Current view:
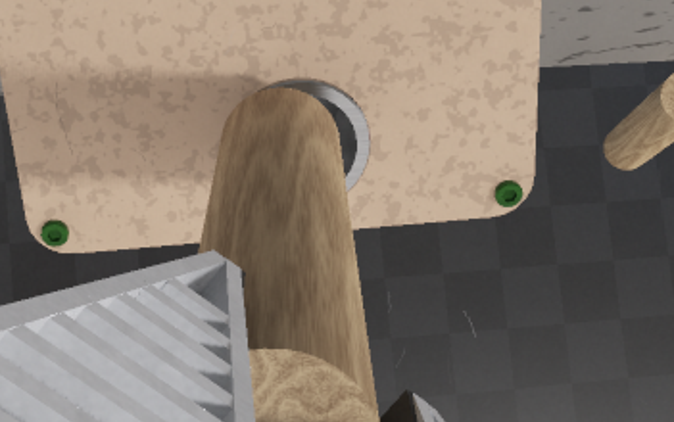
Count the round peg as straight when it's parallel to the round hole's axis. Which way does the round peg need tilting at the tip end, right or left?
Left
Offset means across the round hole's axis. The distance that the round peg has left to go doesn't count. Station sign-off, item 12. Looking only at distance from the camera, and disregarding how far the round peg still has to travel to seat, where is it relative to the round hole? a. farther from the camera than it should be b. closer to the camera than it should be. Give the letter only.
b
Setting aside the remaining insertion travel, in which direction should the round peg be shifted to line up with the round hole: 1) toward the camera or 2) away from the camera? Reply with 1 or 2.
2
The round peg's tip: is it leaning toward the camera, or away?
away
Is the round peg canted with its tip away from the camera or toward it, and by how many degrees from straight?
Tip away from the camera, 8°
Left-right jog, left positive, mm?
-3.7 mm
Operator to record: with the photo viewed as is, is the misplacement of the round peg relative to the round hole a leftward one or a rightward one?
Leftward
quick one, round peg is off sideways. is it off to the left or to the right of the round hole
to the left
